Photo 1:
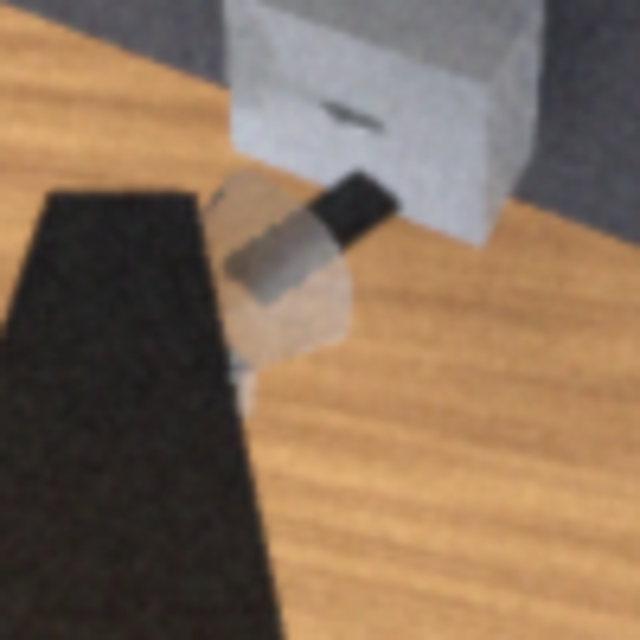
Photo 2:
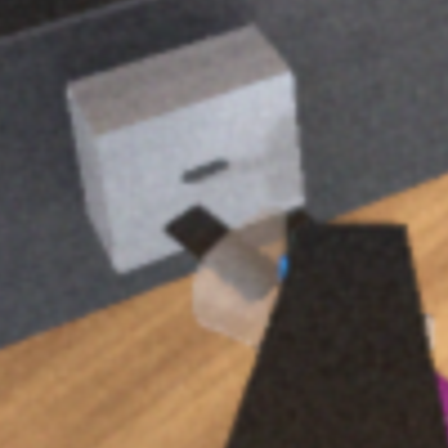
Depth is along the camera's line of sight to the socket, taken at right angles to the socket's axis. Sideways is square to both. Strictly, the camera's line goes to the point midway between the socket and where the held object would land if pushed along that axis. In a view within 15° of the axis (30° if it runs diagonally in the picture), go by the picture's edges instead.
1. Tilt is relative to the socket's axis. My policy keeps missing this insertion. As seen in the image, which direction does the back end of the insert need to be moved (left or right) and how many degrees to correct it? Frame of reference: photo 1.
Right, 20.3 degrees
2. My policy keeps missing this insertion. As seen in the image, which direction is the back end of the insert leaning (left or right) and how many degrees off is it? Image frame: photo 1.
Left, 20.3 degrees
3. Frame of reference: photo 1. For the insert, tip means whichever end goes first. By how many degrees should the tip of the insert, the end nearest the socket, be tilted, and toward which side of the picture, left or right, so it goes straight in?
20.3° to the left
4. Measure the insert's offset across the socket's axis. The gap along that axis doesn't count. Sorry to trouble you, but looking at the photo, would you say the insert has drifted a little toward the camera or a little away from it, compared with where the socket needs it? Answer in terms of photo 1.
toward
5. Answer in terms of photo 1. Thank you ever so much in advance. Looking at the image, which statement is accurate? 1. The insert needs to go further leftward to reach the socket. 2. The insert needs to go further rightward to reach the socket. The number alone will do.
1
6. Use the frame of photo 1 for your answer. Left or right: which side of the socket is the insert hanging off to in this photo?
right
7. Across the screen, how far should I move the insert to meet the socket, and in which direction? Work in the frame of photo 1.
3 mm to the left
